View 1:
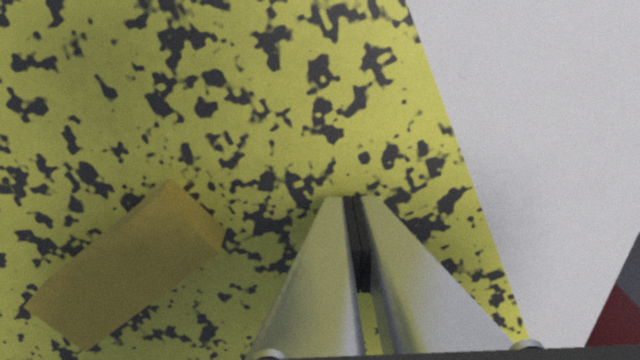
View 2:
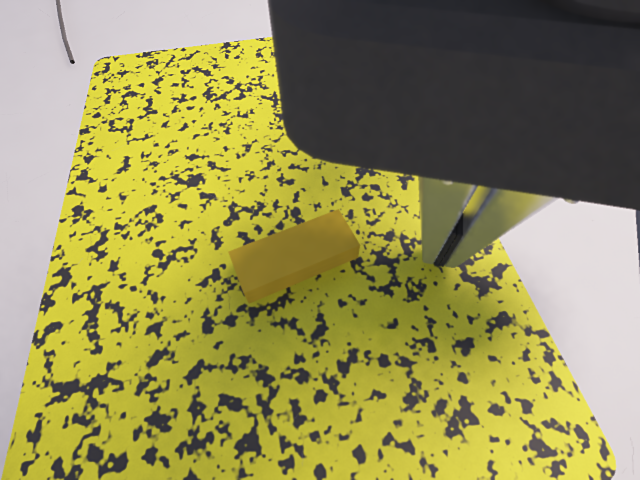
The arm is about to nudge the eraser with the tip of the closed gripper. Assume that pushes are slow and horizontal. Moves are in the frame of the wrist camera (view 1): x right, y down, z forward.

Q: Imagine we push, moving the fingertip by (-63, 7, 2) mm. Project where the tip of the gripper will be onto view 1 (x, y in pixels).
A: (141, 238)

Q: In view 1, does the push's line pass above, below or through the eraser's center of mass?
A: Above it

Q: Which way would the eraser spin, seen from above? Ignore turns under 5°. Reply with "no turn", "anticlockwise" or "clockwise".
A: anticlockwise
